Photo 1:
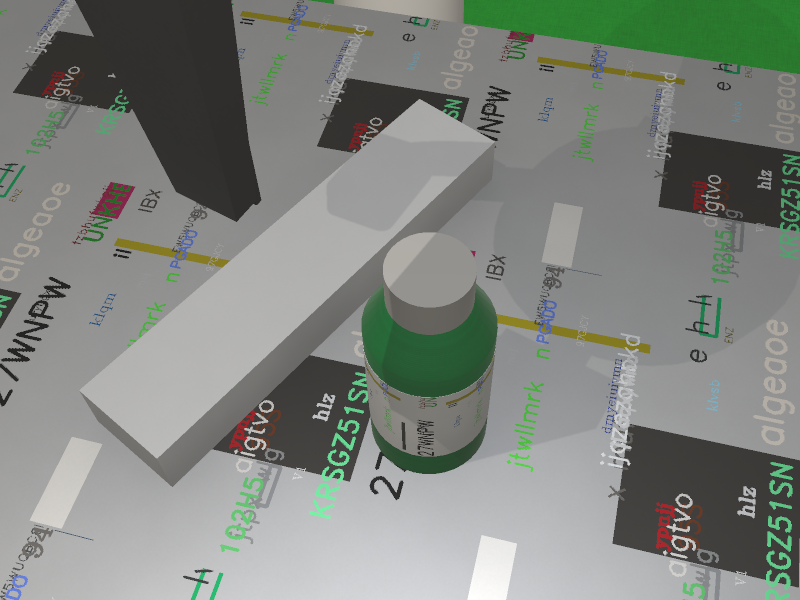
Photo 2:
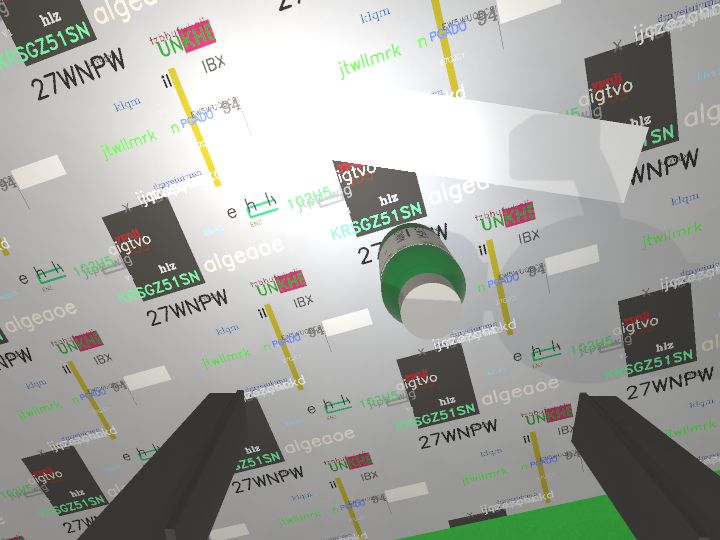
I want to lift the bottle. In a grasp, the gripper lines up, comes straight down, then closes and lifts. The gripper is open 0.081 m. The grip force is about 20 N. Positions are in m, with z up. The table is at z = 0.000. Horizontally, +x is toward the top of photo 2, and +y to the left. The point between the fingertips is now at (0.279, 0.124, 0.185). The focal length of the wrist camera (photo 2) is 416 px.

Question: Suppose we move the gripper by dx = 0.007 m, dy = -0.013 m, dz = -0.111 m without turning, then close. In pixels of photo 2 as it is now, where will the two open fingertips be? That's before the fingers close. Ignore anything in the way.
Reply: (334, 261) and (498, 261)

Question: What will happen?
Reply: It slips out of the fingers as they lift.
